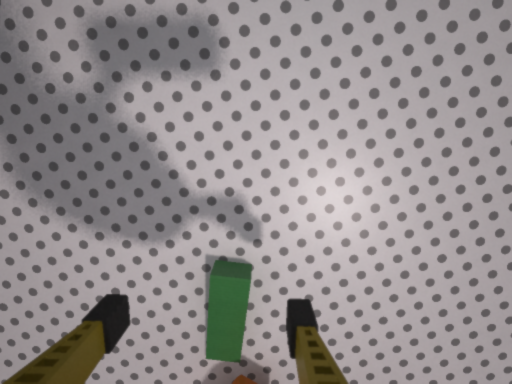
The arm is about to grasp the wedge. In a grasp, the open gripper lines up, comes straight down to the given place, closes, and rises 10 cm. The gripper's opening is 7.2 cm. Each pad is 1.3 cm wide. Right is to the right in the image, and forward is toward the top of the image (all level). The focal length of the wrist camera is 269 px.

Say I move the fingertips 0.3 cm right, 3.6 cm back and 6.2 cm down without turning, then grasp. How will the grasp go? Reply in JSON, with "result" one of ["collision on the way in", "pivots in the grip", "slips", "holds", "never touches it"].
{"result": "holds"}

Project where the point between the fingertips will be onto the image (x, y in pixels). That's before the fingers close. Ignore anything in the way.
[230, 301]

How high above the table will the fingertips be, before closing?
0.8 cm

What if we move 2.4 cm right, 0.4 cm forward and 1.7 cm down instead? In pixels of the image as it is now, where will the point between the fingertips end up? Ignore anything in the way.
[261, 284]
